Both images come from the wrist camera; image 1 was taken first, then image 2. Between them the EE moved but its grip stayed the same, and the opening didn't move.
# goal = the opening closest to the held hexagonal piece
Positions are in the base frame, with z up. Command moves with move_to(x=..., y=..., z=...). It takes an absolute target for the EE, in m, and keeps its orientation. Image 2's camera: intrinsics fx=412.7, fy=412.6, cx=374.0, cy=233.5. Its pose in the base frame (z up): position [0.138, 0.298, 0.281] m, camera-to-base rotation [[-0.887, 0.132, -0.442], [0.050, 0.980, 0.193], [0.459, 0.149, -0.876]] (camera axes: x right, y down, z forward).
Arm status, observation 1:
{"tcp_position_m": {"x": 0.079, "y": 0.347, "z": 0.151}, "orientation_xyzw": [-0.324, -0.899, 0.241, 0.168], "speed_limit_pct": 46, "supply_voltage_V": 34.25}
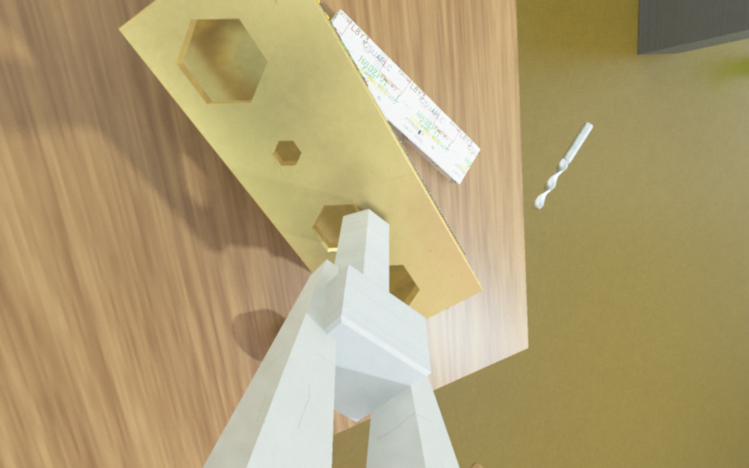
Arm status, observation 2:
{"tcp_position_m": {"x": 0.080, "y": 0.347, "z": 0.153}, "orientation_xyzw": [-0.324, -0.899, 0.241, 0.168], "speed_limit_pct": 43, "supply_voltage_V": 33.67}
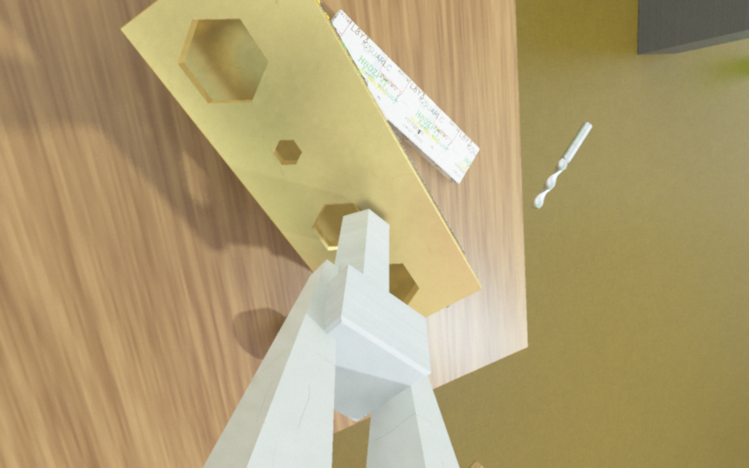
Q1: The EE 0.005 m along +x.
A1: move_to(x=0.085, y=0.347, z=0.153)
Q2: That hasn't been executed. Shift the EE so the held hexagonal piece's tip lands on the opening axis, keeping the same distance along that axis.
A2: move_to(x=0.089, y=0.346, z=0.149)
